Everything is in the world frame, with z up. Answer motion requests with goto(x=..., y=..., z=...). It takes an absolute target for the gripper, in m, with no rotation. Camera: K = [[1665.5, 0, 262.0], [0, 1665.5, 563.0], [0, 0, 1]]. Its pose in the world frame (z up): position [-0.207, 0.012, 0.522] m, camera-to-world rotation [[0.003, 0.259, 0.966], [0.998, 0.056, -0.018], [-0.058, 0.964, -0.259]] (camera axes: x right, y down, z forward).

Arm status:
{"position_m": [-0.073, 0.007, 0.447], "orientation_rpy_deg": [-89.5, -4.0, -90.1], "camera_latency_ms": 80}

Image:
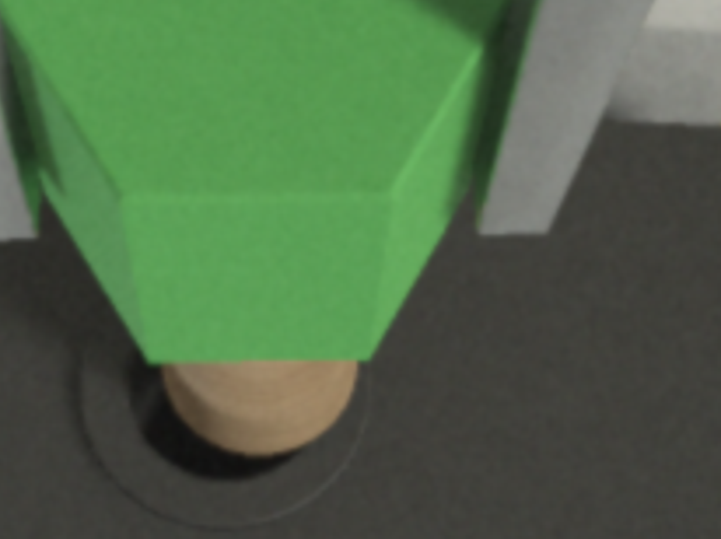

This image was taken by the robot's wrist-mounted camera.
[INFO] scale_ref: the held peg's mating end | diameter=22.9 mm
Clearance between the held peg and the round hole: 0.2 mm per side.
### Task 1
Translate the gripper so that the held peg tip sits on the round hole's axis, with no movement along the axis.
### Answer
goto(x=-0.073, y=0.003, z=0.449)
